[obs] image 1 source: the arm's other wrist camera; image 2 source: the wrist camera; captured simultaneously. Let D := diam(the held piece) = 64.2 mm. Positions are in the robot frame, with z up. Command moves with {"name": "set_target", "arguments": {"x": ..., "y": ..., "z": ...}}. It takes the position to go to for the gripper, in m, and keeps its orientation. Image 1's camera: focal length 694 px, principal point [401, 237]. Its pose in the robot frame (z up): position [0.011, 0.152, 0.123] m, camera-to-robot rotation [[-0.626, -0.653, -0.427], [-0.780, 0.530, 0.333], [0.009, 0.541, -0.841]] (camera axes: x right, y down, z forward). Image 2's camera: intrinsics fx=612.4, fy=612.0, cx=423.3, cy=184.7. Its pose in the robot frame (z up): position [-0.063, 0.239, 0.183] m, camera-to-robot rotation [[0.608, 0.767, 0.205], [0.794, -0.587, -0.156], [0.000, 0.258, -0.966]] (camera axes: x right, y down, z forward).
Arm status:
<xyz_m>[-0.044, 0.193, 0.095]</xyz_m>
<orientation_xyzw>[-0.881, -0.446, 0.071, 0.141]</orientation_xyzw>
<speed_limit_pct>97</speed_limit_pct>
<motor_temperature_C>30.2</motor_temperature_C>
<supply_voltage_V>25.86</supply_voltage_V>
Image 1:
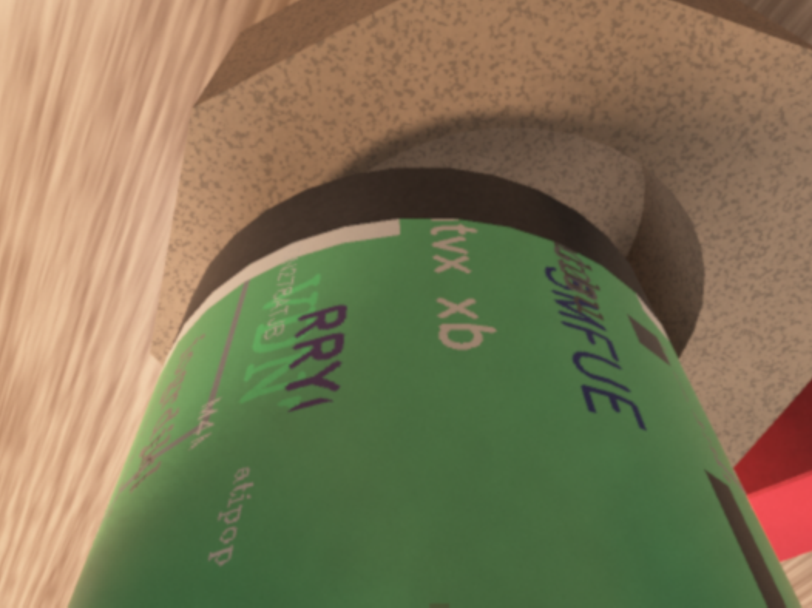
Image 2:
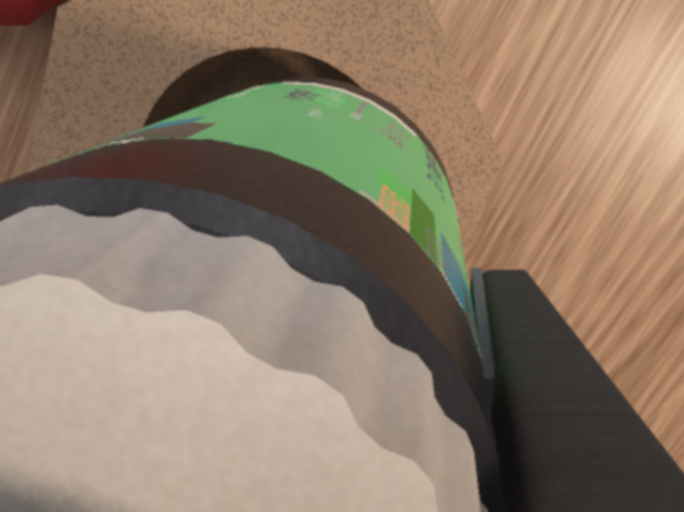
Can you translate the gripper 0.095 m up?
{"name": "set_target", "arguments": {"x": -0.044, "y": 0.193, "z": 0.190}}
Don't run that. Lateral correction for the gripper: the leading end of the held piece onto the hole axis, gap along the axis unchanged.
{"name": "set_target", "arguments": {"x": -0.055, "y": 0.185, "z": 0.095}}
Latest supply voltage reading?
25.86 V
